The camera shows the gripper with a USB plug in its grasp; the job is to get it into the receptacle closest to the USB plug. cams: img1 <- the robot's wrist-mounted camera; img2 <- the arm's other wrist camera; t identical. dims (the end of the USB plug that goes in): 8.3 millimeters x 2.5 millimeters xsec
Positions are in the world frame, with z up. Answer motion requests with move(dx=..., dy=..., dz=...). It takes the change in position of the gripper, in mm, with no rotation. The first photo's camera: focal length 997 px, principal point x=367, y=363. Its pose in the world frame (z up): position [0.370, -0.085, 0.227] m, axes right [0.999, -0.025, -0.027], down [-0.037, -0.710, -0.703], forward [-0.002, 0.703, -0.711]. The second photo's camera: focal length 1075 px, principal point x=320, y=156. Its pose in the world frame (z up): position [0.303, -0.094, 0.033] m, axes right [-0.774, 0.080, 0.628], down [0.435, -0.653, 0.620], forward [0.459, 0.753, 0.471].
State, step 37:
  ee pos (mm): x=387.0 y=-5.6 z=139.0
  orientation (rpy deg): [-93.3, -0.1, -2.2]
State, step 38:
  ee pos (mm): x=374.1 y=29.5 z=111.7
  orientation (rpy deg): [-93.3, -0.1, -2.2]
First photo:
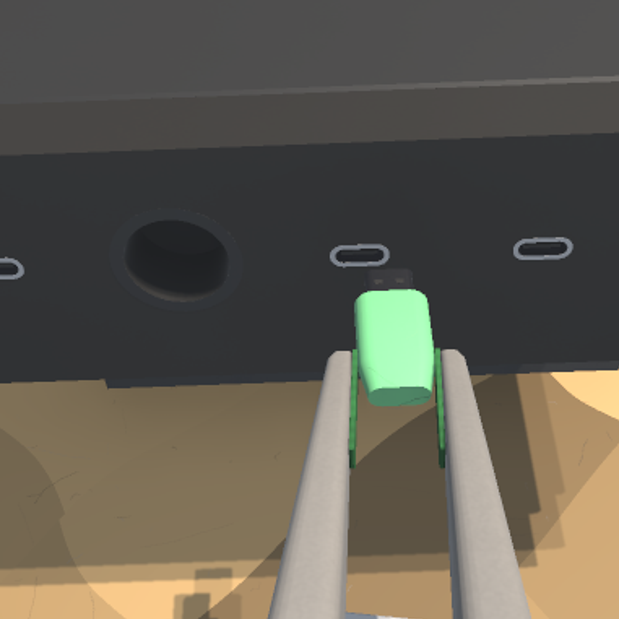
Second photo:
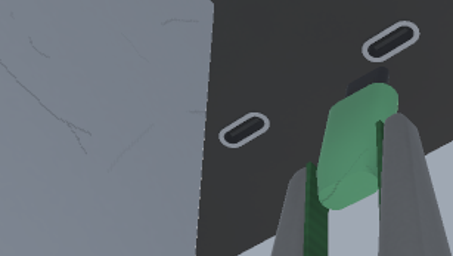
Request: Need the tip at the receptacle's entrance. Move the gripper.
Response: move(dx=-4.9, dy=6.0, dz=-0.7)
